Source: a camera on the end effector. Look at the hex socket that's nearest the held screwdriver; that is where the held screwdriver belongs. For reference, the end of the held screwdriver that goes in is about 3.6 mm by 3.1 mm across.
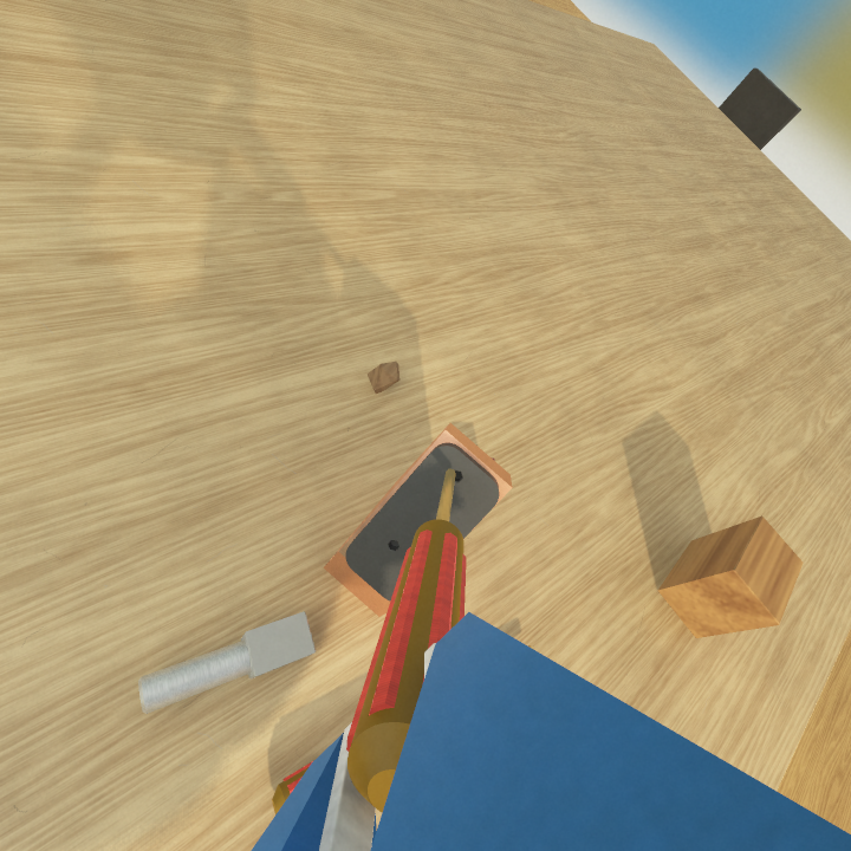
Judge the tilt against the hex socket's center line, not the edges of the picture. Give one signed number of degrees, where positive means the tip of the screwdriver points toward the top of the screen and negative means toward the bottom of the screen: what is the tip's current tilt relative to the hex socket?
2
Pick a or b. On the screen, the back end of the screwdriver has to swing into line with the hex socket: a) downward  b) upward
b
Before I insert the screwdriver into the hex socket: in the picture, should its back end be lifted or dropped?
Lifted
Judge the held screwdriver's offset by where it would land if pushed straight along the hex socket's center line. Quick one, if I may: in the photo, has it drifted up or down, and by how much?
Up, 1.9 mm
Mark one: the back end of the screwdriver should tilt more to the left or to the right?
left
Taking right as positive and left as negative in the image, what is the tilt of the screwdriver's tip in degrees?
-2°
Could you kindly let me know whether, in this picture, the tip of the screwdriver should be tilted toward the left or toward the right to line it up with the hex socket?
The tip should be tilted toward the right.
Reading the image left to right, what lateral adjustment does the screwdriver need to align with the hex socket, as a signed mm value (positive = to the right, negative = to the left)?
+1.8 mm
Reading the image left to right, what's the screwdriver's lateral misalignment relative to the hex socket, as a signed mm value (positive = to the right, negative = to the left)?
-1.8 mm
